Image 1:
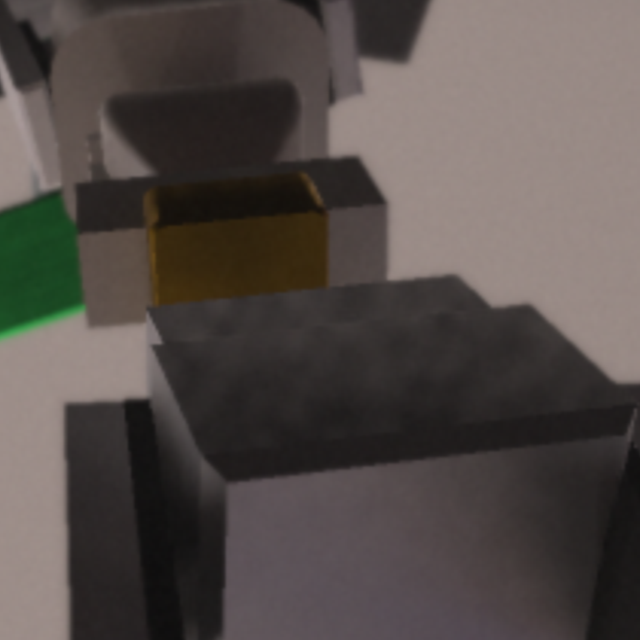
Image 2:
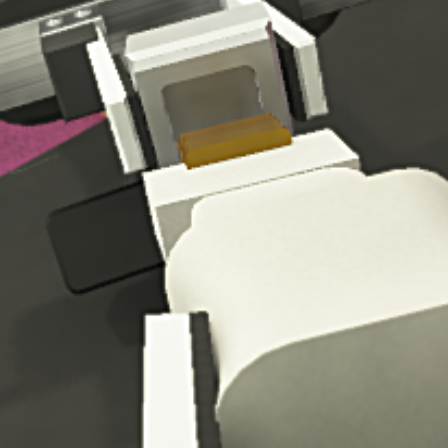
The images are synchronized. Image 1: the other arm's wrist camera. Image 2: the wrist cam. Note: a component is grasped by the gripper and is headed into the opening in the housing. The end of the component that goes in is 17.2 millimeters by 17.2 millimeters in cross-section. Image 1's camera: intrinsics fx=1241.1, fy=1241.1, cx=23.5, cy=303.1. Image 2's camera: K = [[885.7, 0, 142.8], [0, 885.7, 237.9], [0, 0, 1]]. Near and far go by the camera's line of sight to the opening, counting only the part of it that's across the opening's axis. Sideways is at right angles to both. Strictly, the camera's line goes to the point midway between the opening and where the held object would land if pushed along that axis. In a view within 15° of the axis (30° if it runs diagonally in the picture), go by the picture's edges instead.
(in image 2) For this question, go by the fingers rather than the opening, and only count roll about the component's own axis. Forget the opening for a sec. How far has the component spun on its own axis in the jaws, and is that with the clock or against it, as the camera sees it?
8.2 degrees against the clock
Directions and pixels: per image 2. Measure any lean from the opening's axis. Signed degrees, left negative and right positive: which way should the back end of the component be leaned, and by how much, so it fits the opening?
-8.6°
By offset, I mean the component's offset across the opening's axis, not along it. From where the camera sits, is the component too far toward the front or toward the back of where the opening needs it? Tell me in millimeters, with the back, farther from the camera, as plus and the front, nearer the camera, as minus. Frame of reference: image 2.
+2.0 mm
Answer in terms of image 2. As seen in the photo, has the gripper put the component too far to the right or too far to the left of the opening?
It has put it too far to the right.
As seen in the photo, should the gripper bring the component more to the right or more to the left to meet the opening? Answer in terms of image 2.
It should bring it more to the left.
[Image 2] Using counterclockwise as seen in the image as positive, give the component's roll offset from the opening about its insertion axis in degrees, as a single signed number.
-3.6
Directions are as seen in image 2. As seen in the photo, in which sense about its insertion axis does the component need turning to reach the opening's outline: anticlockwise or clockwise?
anticlockwise
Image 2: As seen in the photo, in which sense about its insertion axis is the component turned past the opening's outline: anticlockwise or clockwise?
clockwise
